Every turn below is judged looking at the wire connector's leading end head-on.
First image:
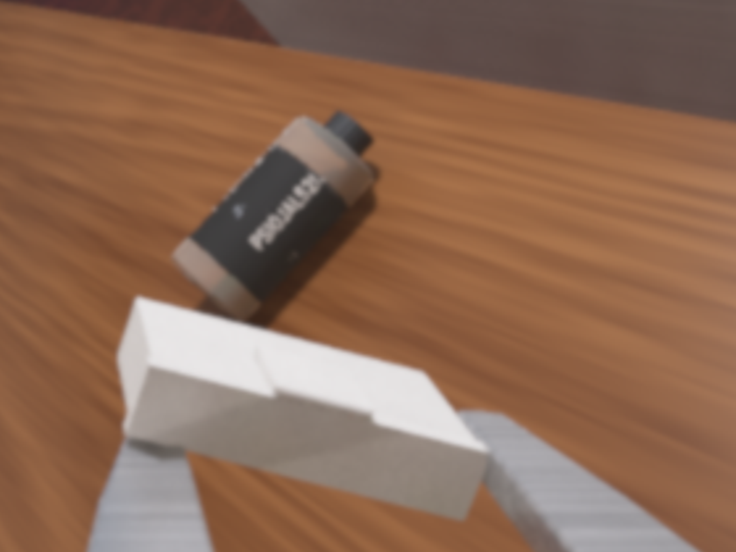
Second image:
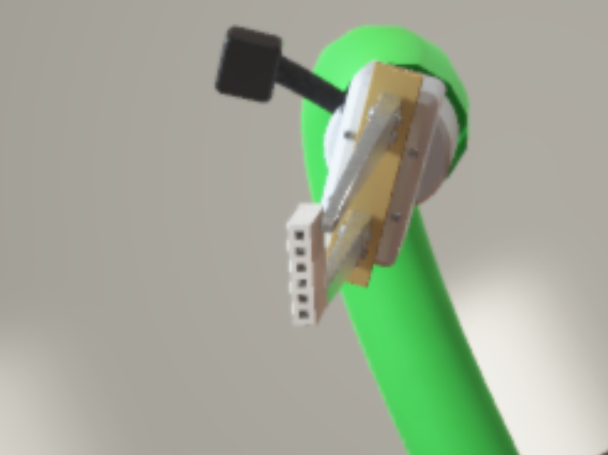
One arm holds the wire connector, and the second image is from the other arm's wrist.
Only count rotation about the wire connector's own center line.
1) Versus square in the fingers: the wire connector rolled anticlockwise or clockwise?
Anticlockwise
